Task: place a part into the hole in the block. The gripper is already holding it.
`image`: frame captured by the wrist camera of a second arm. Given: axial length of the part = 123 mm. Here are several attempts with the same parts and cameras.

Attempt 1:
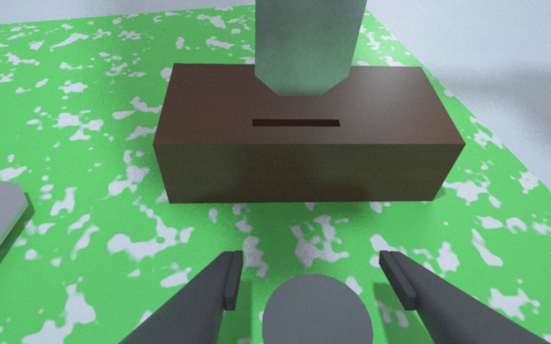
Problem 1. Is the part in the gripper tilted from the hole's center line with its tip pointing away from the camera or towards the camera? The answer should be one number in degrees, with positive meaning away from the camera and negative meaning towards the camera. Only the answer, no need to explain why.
5

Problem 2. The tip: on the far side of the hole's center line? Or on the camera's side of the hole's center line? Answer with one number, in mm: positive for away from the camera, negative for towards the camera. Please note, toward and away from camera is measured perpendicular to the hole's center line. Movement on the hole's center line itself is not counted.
0.7

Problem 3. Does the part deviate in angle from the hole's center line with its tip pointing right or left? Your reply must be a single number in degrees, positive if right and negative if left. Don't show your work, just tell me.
-1

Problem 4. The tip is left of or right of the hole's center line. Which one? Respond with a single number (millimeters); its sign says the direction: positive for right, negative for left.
-0.1

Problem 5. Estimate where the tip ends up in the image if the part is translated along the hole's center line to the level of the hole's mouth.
(296, 121)

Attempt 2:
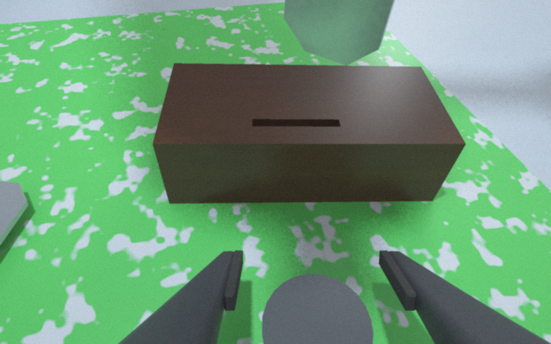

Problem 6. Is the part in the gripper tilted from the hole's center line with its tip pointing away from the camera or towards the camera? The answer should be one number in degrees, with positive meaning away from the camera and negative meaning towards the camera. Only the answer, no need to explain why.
4

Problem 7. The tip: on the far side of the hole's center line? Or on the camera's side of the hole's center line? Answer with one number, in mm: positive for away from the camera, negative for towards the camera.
1.3

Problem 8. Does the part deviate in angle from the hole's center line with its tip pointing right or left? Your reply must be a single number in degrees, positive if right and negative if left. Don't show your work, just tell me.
-1

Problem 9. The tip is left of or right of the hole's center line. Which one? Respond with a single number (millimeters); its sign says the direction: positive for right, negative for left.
6.4

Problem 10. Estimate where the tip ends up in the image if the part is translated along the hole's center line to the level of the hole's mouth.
(315, 122)

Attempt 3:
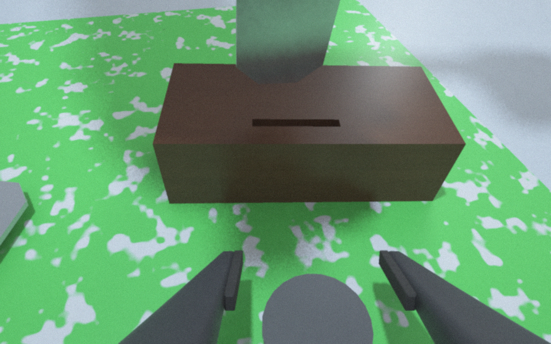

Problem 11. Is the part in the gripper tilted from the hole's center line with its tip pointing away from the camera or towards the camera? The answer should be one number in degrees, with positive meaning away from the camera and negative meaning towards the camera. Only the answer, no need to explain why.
11

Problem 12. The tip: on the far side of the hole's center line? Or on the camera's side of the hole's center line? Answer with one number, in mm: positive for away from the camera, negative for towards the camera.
9.4

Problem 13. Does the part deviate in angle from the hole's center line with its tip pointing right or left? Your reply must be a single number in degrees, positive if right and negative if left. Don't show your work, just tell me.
-4

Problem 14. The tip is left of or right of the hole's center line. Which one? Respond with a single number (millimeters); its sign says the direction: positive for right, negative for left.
-7.4

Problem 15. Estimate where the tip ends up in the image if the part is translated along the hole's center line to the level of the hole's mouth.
(276, 104)

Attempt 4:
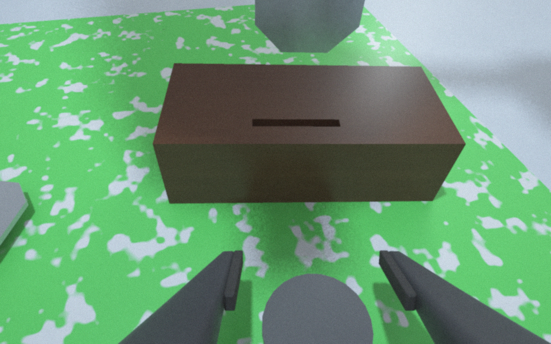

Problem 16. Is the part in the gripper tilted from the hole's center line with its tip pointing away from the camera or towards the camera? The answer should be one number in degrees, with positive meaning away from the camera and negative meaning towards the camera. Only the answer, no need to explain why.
0

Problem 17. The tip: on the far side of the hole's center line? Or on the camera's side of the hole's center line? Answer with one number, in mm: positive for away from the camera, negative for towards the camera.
0.0

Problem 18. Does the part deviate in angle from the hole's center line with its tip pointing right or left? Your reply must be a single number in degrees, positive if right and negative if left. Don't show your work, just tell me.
0

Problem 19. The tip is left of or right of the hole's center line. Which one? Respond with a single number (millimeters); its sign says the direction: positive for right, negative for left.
0.0

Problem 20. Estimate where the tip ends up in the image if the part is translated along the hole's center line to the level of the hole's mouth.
(296, 122)

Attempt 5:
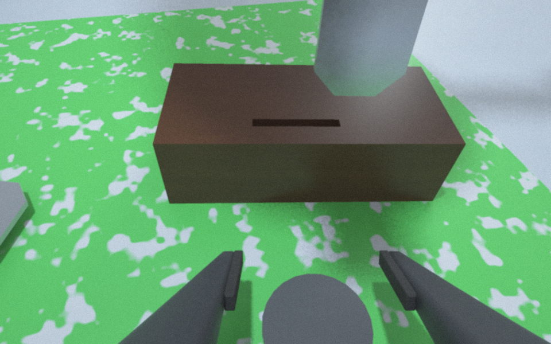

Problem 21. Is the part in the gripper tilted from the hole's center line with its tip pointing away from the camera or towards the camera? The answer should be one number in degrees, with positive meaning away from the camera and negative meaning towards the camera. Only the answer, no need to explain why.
-6

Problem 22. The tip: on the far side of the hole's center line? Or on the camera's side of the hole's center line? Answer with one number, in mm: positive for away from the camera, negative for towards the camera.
4.1

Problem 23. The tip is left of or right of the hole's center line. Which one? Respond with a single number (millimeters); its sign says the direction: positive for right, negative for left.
16.9

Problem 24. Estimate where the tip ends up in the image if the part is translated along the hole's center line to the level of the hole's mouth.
(347, 123)

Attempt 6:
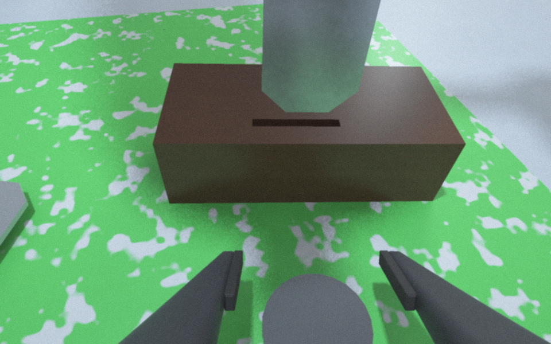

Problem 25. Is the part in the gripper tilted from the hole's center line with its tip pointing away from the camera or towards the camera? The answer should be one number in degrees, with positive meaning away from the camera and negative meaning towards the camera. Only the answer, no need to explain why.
0

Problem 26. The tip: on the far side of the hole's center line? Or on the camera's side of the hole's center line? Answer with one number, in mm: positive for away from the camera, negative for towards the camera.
-5.9

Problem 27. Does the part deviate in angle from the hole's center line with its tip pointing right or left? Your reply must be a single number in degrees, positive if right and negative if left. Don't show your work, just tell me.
0

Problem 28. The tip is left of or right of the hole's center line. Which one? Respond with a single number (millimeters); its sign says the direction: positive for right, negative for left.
2.9

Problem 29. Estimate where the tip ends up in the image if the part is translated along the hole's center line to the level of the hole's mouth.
(303, 135)

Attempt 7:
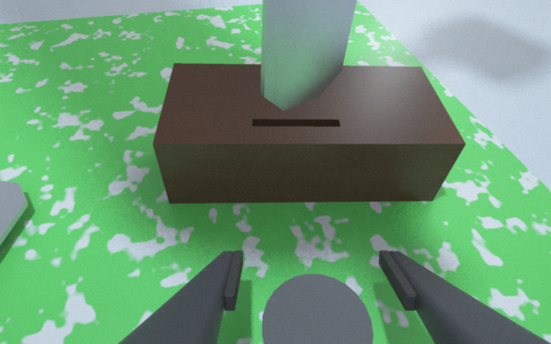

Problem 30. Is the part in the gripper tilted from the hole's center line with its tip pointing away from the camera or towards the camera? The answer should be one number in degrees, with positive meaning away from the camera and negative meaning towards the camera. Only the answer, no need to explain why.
1

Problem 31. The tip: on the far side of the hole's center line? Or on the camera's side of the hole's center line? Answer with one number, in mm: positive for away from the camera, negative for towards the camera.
-3.2

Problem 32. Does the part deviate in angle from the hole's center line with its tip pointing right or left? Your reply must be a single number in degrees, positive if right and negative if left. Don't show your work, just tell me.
0

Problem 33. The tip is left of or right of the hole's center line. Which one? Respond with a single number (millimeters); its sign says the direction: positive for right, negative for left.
0.6

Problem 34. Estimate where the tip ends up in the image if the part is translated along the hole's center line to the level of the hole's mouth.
(297, 129)

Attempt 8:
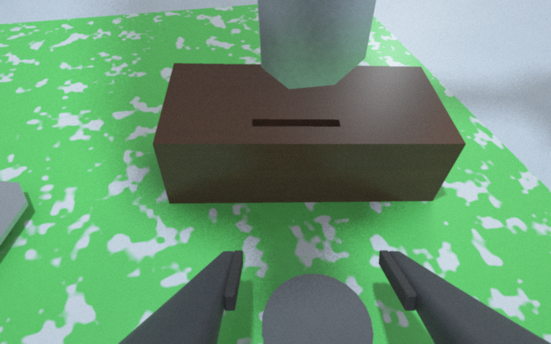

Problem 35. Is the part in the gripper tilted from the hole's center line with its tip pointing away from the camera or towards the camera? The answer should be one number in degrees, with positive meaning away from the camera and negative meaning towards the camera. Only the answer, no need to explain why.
2

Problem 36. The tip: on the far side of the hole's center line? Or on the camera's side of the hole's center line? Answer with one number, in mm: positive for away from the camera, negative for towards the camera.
-6.9

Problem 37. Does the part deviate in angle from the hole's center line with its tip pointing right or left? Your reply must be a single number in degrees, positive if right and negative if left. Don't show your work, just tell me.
3

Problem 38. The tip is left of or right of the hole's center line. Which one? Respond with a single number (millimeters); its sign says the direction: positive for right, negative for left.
3.3

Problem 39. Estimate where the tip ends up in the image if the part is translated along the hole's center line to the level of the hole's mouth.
(304, 137)
